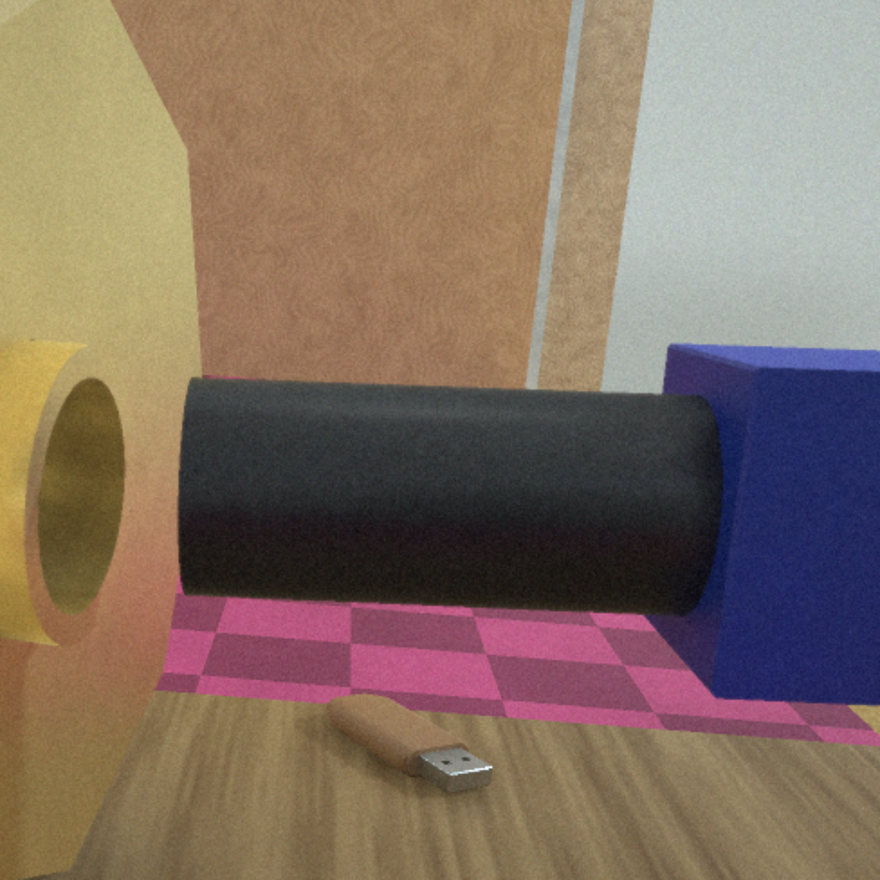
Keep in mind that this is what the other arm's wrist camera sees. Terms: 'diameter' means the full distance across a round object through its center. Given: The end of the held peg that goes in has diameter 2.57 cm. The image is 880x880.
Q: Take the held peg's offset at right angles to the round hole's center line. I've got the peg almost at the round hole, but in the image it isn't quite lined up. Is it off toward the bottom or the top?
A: top
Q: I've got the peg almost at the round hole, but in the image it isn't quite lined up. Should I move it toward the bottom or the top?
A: bottom
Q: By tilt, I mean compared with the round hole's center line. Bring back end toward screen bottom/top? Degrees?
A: Toward screen bottom, 4°
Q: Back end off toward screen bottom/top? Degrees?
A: Toward screen top, 4°
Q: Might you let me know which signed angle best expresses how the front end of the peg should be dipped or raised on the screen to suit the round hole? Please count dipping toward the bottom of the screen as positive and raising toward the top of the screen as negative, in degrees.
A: -4°
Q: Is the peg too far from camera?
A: No
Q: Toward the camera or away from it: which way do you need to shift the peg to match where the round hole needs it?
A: Away
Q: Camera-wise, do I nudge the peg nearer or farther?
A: farther
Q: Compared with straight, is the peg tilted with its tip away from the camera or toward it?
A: It's tilted with its tip toward the camera.
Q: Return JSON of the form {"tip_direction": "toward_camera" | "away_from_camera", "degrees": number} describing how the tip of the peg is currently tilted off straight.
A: {"tip_direction": "toward_camera", "degrees": 10}
